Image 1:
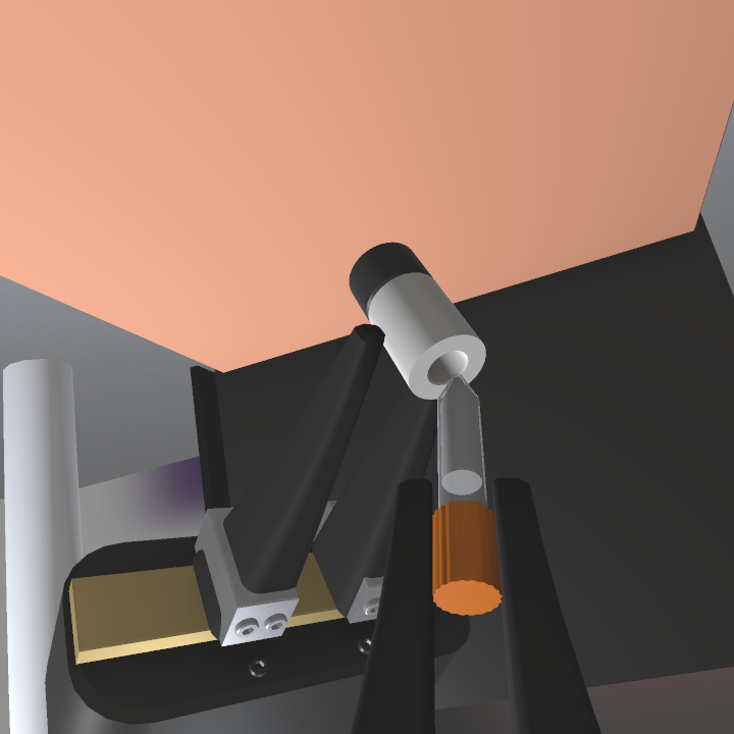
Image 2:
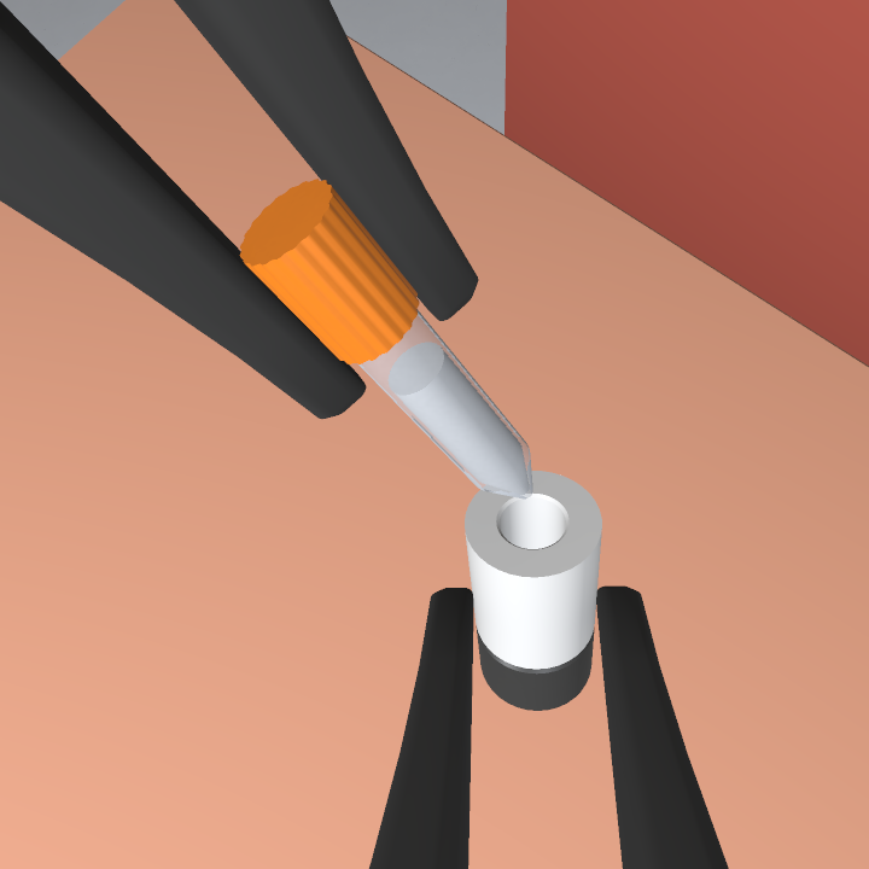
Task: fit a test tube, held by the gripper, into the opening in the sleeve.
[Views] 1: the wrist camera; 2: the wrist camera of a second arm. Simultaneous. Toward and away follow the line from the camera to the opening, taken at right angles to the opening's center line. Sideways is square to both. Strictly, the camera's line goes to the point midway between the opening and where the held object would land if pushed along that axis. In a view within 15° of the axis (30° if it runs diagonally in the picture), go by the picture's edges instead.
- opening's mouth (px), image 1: (447,368)
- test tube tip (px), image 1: (457,377)
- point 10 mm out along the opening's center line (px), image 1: (469,400)
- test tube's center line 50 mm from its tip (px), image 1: (467,597)
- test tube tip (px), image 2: (525,492)
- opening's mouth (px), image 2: (532,520)
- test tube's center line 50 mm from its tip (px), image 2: (286,223)
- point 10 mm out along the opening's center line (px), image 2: (531,470)
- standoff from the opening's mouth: 4.4 mm
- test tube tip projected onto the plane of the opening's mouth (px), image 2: (526,513)
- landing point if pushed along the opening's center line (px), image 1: (447,363)
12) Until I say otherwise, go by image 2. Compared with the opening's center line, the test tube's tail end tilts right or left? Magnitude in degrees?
left, 24.6°
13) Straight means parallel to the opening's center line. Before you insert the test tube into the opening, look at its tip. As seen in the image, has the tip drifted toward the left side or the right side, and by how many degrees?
The right side, 24.6 degrees
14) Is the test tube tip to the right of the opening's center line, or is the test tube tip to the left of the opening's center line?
left
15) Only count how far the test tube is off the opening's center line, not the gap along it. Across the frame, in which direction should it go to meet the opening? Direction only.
right
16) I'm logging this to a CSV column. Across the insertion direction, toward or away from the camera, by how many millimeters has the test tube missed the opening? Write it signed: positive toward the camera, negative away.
-1.3
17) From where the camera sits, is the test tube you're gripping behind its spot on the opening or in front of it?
Behind
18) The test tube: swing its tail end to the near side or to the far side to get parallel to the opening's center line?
far side
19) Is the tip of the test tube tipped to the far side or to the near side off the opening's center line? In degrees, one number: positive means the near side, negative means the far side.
-8.6
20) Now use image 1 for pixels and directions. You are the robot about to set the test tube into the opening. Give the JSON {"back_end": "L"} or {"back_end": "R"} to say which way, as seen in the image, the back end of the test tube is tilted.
{"back_end": "L"}
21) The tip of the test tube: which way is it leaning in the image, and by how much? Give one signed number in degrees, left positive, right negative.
-21.0°
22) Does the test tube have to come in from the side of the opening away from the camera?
No
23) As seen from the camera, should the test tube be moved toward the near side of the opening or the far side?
far
